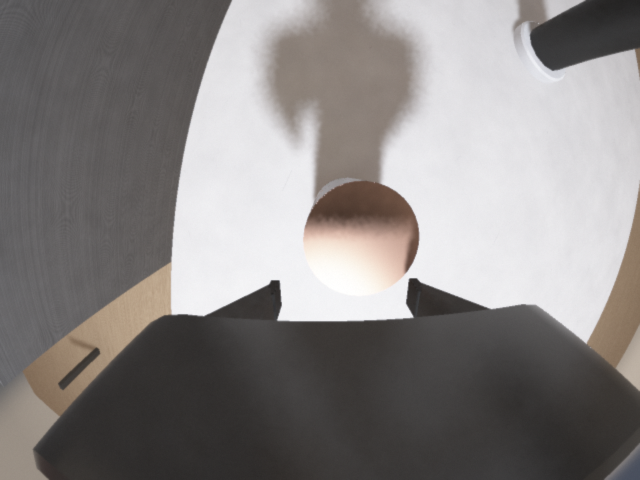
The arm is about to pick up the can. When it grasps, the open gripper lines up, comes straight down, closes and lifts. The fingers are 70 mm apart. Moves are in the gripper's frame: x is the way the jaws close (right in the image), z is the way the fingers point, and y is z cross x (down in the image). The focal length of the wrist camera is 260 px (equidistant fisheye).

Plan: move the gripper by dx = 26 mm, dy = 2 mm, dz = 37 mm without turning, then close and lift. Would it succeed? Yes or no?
No

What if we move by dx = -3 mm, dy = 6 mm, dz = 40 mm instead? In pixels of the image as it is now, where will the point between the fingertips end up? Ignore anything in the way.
(336, 275)

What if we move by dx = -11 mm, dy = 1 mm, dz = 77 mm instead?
(325, 252)

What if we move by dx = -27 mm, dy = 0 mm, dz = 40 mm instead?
(301, 267)

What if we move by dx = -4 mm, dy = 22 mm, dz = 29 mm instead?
(336, 303)

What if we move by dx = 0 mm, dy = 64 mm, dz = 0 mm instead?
(342, 378)

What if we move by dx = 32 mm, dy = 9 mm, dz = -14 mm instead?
(406, 318)

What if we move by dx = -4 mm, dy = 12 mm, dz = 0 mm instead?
(337, 312)

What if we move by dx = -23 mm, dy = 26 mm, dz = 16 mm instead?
(306, 318)
